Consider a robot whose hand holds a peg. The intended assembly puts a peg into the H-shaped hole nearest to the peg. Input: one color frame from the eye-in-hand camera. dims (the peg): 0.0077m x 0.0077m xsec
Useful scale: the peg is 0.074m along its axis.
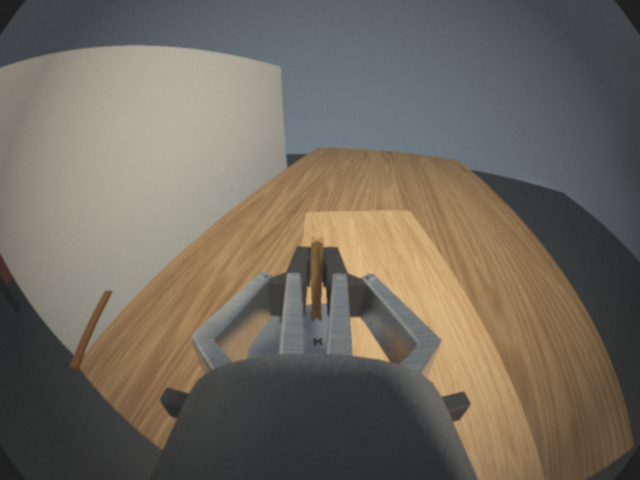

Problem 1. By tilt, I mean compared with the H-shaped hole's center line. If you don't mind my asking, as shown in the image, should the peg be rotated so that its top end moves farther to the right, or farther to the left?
Its top end should move 3° farther to the left.

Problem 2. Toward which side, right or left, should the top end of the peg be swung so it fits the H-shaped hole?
left

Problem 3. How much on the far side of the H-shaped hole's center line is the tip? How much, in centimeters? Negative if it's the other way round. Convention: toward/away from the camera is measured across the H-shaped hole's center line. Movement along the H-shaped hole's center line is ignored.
0.00

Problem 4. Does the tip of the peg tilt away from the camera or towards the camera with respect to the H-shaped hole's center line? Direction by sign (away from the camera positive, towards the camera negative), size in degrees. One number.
-1

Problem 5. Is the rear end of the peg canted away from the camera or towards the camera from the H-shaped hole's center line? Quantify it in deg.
away, 1°

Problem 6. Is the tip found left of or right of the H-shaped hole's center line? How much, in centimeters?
0.00 cm

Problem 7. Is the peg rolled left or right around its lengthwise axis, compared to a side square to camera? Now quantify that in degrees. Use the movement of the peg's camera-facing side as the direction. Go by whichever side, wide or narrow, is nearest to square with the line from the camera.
Hard to tell from this view: somewhere between 6° left and 30° right. A closer look or another angle would help.

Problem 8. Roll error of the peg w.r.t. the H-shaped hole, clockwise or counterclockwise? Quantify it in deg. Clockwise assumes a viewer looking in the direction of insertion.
Hard to tell from this view: somewhere between 15° clockwise and 20° counterclockwise. A closer look or another angle would help.

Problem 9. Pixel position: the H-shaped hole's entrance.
(317, 341)

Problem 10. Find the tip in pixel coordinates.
(316, 316)

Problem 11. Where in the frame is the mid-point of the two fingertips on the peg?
(317, 259)

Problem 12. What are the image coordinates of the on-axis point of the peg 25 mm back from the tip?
(316, 295)

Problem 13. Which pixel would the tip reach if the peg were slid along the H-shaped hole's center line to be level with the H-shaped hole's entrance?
(317, 341)
